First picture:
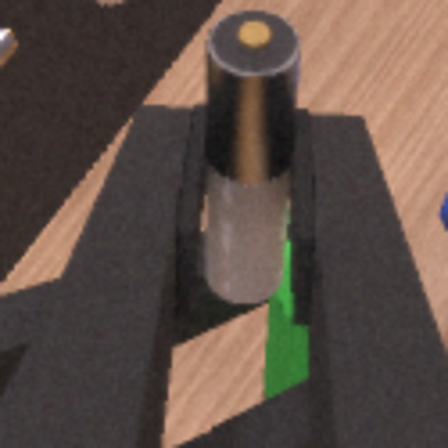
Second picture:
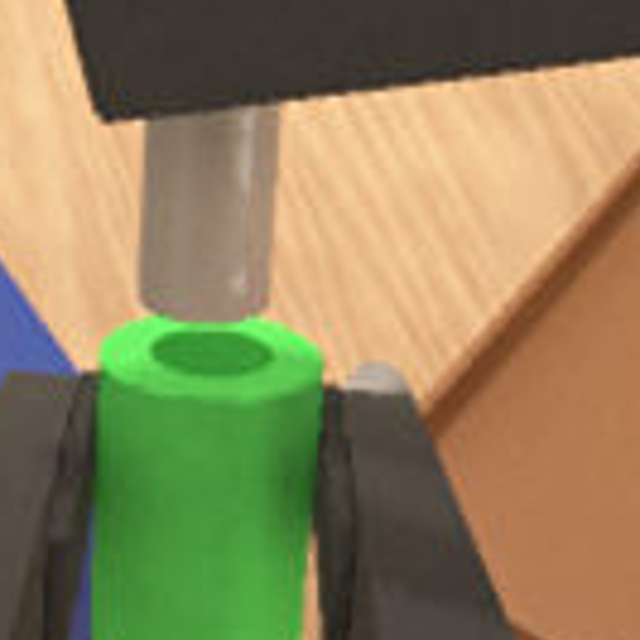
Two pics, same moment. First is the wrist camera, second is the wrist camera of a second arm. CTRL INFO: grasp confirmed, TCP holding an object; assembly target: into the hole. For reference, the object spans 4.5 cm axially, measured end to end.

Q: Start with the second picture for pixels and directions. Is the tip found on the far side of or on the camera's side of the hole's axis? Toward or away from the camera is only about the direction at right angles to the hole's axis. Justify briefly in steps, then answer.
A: The second picture: tip at (202, 302), hole at (211, 352)
The first picture: tip at (244, 273), hole at (339, 277)
Let g be the gap along the axis, d the offset away from the second picture's camera, and s the offset to the right in the second picture
s ≈ -1.0 mm
In the second picture it looks 3.9 mm out along the axis: 0.92 g + 0.39 d = 3.9
In the first picture it looks -12.7 mm across the axis (right is positive): 0.76 d + 0.64 s = -12.7
Solving: g = 11.0 mm, d = -15.9 mm
=> Camera's side
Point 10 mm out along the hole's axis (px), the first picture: (345, 236)
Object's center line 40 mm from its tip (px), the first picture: (253, 65)
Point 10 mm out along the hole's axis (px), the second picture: (217, 246)
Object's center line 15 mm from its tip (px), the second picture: (212, 118)
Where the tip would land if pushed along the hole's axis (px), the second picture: (196, 428)
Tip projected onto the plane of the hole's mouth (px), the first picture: (242, 318)
